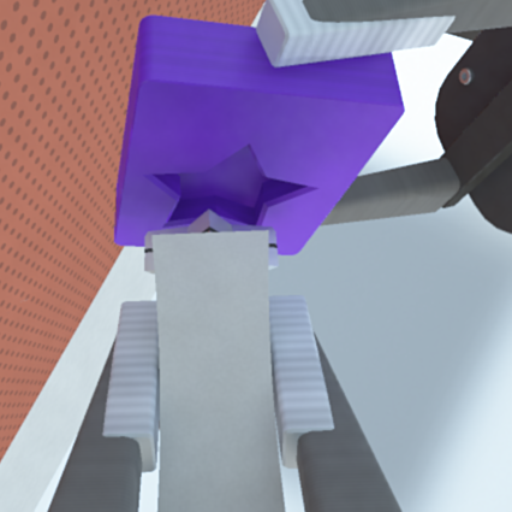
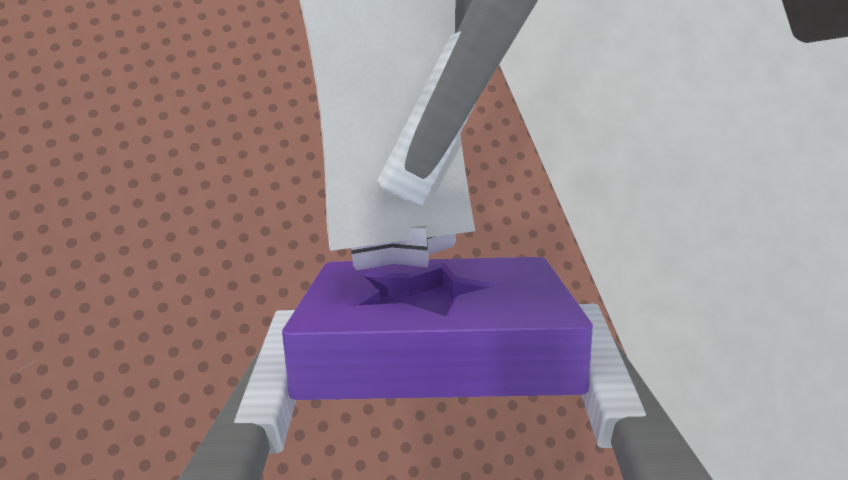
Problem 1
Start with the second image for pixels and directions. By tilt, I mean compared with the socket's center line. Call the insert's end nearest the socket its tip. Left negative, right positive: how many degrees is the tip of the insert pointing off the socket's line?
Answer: 3°
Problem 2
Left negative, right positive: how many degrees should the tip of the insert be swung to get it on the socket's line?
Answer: -3°
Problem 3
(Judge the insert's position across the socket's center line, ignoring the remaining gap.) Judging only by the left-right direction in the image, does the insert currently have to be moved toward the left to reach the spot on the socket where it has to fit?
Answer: No
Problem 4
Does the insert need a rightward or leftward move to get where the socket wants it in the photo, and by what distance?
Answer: Rightward, 5.3 mm
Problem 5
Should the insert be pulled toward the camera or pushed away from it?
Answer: pulled
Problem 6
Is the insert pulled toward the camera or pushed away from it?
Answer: pushed
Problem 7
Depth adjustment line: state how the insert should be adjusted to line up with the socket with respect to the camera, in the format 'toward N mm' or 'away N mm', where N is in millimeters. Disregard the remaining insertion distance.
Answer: toward 3.3 mm
